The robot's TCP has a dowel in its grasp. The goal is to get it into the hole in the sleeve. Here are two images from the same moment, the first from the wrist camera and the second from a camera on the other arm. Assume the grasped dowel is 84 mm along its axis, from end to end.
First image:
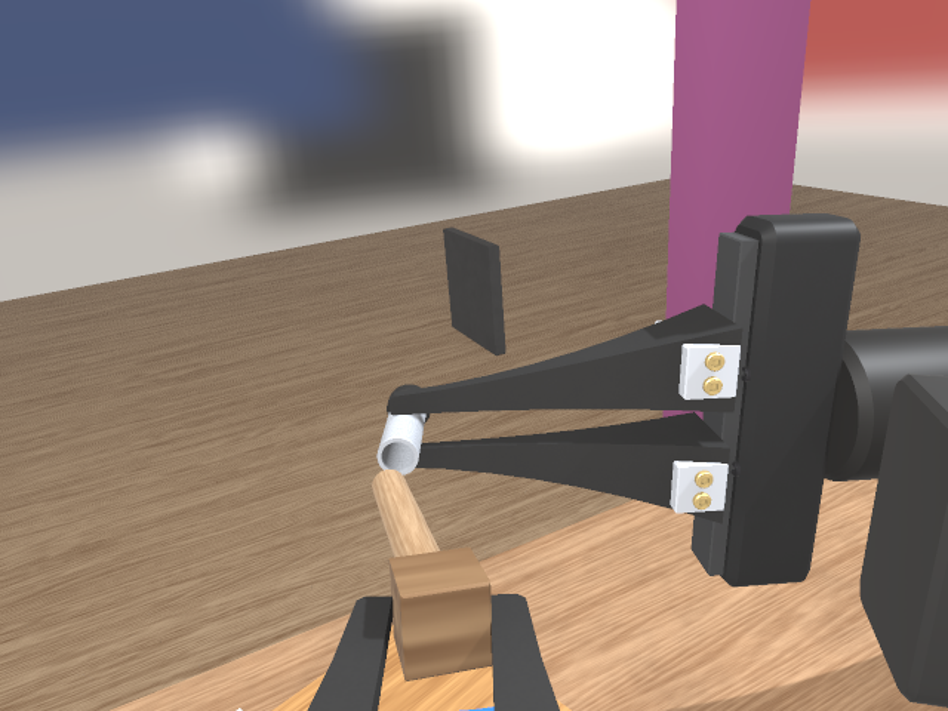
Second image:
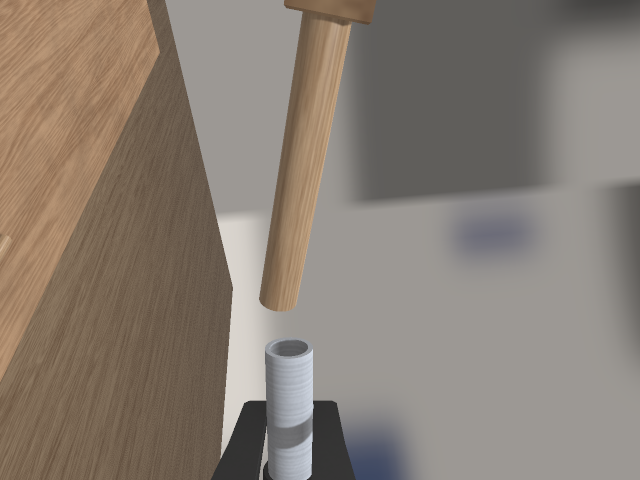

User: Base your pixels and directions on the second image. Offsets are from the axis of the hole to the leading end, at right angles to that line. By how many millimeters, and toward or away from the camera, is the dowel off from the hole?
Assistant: 2 mm away from the camera.
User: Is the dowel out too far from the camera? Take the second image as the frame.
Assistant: Yes
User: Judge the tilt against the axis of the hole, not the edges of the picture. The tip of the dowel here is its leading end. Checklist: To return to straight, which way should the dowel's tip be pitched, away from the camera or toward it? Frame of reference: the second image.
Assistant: The tip should be pitched 15° toward the camera.
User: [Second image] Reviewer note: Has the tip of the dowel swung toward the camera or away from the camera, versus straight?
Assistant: The tip has swung 15° away from the camera.
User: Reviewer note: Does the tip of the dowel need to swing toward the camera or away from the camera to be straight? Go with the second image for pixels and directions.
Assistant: The tip needs to swing 15° toward the camera.
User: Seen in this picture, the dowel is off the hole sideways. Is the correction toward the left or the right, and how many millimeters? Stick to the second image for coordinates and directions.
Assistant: Toward the right, 3 mm
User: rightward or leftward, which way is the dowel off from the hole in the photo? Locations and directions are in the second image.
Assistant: leftward
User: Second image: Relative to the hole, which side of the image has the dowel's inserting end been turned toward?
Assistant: Left
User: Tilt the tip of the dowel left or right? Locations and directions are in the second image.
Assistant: Right
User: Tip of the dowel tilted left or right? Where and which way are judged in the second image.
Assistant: Left
